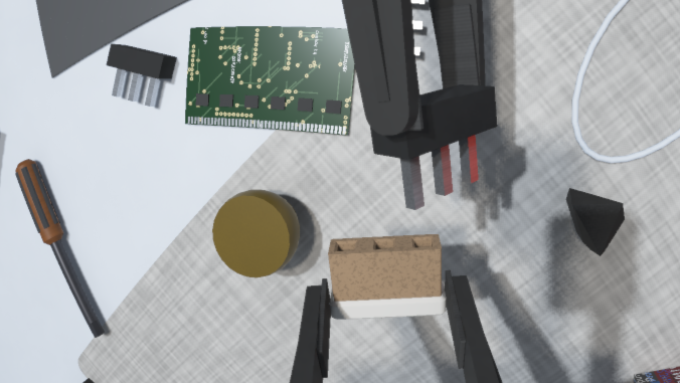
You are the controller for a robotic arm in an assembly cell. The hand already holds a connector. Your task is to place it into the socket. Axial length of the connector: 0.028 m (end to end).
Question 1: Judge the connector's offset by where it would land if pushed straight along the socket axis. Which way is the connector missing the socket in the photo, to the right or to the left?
It's missing it to the right.
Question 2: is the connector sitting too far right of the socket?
yes
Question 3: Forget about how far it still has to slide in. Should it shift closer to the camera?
No
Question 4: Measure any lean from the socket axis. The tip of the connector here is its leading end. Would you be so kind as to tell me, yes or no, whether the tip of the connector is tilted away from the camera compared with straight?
No
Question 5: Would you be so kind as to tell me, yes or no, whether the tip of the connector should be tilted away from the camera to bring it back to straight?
Yes
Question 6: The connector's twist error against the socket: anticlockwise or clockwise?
The twist error is anticlockwise.
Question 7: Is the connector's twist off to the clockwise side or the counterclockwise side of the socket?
counterclockwise
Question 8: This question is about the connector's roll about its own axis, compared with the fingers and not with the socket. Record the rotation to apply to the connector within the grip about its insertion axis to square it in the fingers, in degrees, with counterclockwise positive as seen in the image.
+17°
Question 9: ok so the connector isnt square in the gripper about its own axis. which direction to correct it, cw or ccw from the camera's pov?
ccw
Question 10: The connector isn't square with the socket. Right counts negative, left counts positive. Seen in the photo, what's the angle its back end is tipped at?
4°
